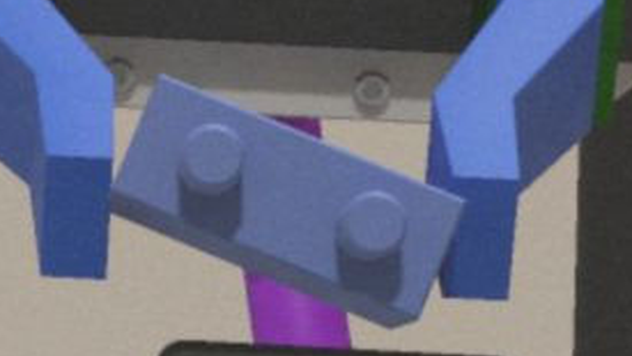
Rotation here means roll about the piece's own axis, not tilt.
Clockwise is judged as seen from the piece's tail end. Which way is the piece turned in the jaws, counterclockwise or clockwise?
Counterclockwise
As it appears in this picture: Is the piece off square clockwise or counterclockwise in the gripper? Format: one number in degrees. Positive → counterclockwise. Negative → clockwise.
-20
